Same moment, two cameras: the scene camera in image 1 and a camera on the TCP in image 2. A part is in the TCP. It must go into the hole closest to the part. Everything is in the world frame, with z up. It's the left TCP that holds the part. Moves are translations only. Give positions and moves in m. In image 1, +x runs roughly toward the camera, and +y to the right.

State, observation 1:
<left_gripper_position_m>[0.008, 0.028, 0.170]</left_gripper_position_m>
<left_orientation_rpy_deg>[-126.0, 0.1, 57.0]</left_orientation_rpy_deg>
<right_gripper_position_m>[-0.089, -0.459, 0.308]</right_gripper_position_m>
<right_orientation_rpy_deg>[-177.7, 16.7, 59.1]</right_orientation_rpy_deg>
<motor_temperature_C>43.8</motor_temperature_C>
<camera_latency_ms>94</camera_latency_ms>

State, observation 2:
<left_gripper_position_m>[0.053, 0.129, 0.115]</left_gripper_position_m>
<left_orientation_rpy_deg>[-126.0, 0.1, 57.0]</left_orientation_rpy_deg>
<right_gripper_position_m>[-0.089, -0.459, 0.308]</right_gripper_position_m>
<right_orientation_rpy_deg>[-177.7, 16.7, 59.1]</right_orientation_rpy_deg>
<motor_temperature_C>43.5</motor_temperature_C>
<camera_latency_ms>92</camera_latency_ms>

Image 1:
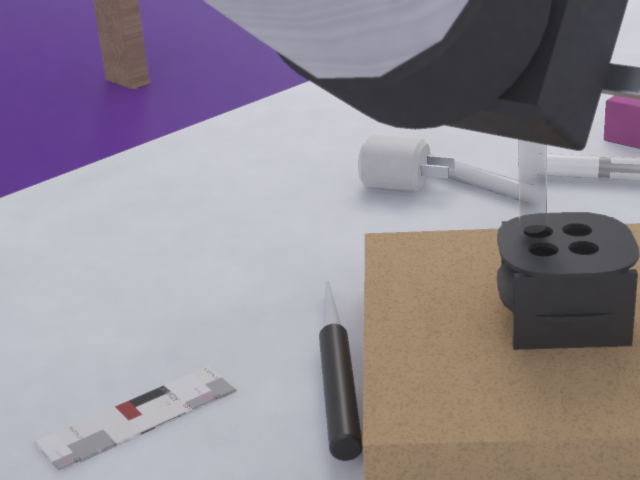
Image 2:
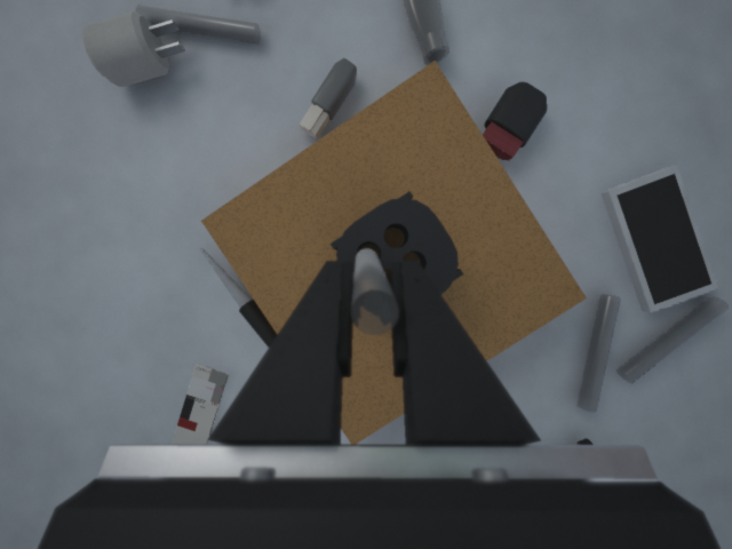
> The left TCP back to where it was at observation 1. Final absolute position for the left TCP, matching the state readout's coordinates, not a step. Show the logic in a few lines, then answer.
Now at [0.053, 0.129, 0.115]
Move by [-0.045, -0.101, 0.055]
x: 0.053 - 0.045 = 0.008
y: 0.129 - 0.101 = 0.028
z: 0.115 + 0.055 = 0.170
Answer: [0.008, 0.028, 0.170]
